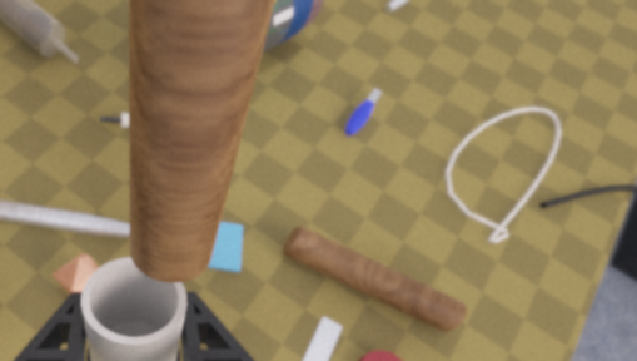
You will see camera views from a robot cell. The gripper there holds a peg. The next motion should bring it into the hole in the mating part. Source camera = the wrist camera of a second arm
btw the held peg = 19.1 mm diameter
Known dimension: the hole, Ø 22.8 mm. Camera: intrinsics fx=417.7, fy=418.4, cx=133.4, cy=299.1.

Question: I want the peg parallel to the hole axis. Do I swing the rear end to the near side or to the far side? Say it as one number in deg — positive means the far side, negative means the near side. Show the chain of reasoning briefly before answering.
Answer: Leading end at (170, 255)
50 mm back along its center line: (198, 16)
If it were straight, that would be at (198, 16)
The difference has a component of 0.0 px to the near side
At about 3.24 px/mm, that's 0.0 / 3.24 = 0.0 mm
Its rear end leans asin(0.0 / 50) = 0° that way
Answer: 0
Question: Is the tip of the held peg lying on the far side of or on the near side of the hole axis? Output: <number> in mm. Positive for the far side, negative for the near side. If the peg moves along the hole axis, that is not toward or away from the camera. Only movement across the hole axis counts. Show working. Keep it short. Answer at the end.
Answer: Leading end at (170, 255), hole at (134, 297)
Gap along the axis ≈ 12.0 mm
Pushed straight in, it lands at (166, 285)
Its miss has a component of 14.5 px to the far side
Scale that way ≈ 3.18 px/mm
Offset = 14.5 / 3.18 = 4.6 mm
Answer: 4.6
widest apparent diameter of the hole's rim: 89 px
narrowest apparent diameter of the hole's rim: 74 px
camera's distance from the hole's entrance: 10.6 cm
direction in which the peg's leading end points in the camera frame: [-0.01, 0.56, 0.83]
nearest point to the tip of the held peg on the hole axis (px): (134, 268)
